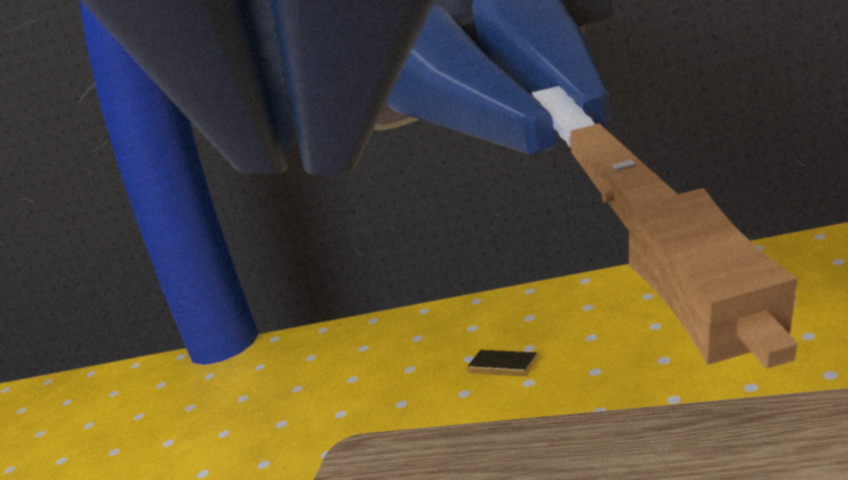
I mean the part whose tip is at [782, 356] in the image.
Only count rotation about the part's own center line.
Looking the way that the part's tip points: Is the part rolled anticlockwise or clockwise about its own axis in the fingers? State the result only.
anticlockwise
